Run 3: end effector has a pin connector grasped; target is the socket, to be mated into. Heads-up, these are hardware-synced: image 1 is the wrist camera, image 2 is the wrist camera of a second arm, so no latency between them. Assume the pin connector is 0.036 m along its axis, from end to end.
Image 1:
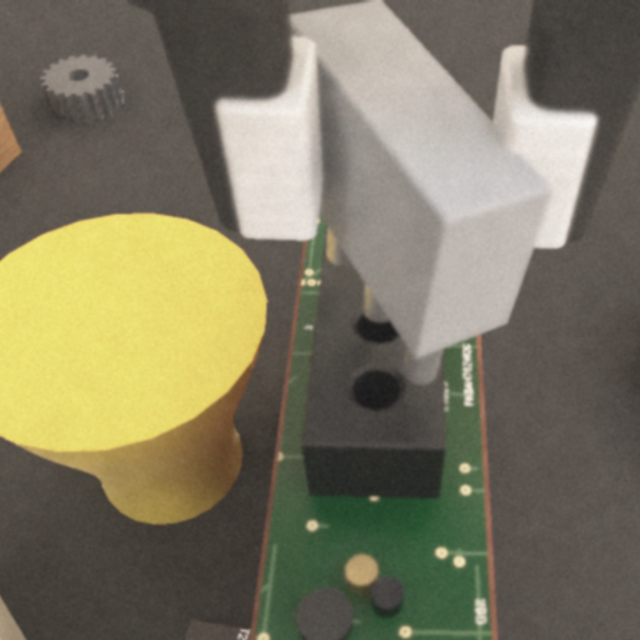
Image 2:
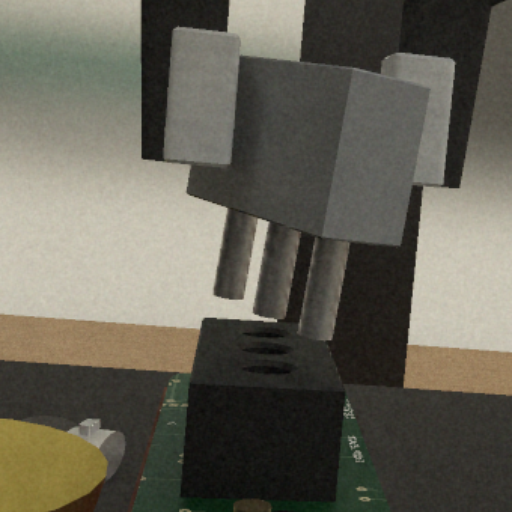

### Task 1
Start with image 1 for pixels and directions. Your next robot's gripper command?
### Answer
Tilt the pin connector's rear end 5.3° left, pivoting on its lower end. Turn it 30.3° clockwise, as seen from its rear end. Move the pin connector 2.1 mm farther from the camera. Then slide it straight in.

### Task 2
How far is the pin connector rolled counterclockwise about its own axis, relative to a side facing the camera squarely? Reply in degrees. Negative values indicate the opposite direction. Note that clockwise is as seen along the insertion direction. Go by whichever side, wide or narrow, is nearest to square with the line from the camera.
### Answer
34.2

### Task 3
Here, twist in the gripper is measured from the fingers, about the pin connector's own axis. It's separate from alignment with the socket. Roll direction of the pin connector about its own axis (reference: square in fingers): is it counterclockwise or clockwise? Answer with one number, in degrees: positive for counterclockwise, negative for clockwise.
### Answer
30.3
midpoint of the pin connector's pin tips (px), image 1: (379, 309)
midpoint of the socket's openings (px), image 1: (379, 322)
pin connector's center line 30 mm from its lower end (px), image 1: (402, 140)
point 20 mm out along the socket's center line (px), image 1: (379, 224)
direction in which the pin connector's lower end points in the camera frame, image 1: [-0.13, 0.60, 0.79]
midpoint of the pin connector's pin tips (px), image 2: (268, 315)
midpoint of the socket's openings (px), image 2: (265, 348)
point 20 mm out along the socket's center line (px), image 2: (276, 213)
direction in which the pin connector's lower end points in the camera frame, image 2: [-0.19, 0.98, 0.08]
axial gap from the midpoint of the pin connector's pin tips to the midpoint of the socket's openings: 5.3 mm
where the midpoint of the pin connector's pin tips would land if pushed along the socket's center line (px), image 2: (265, 351)
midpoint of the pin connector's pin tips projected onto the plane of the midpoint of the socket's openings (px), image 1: (379, 332)
